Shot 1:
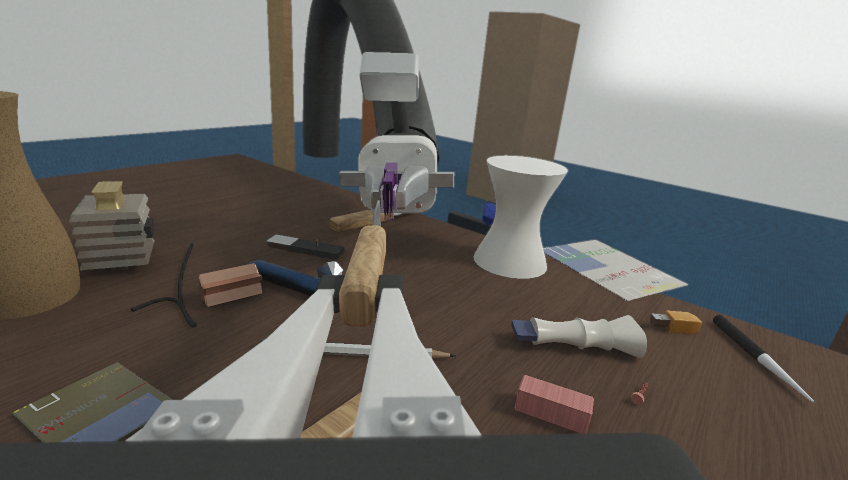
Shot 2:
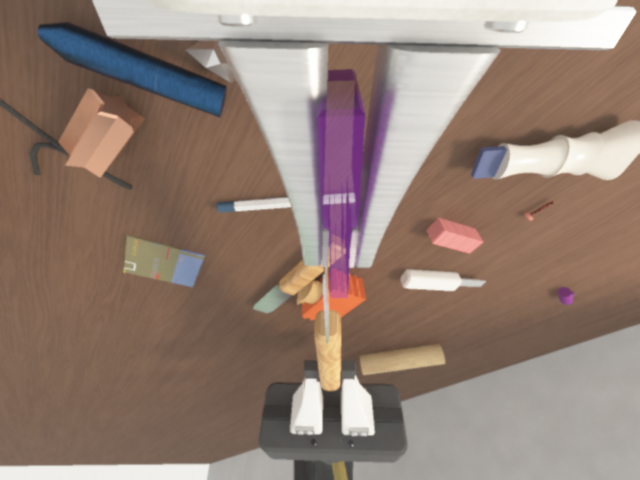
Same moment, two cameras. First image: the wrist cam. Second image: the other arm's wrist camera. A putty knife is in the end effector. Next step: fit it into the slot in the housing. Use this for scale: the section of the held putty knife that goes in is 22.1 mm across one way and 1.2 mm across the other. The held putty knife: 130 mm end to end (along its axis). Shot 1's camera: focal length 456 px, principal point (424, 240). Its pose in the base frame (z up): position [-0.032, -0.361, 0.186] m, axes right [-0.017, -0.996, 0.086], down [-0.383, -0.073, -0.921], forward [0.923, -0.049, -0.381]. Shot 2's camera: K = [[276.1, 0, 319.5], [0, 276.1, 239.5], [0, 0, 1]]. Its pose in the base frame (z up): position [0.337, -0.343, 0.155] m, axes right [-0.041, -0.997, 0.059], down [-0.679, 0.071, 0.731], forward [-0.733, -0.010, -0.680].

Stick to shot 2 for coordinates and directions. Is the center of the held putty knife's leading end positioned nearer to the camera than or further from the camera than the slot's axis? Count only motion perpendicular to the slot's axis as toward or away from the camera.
Further

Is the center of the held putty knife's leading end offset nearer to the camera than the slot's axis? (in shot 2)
No

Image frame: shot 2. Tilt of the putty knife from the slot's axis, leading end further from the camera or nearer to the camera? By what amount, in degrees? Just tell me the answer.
0 degrees

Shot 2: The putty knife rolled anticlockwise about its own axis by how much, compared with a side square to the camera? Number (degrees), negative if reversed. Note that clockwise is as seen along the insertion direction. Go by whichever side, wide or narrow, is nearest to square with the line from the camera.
3
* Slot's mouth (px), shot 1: (388, 201)
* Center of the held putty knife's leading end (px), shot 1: (380, 213)
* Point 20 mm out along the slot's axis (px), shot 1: (386, 209)
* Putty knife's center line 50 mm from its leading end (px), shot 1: (373, 239)
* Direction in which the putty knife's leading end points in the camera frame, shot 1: [-0.02, -0.34, 0.94]
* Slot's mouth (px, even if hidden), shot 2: (338, 267)
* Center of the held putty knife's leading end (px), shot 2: (324, 257)
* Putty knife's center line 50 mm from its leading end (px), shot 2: (327, 321)
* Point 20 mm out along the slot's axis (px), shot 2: (338, 298)
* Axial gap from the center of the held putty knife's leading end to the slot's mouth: 3 mm
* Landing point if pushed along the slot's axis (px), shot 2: (324, 252)
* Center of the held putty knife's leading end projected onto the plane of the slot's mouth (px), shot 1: (380, 212)
